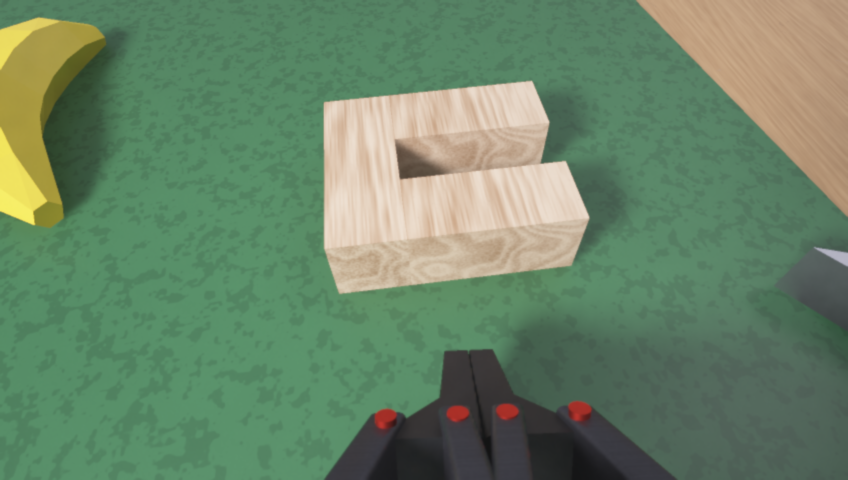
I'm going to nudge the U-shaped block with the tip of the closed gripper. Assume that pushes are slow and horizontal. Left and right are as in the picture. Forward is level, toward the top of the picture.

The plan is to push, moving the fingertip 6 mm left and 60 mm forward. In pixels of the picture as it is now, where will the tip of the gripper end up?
[442, 213]

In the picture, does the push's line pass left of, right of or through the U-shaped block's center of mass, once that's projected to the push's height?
Through it

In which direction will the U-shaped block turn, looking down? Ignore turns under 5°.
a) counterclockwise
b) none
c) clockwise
b
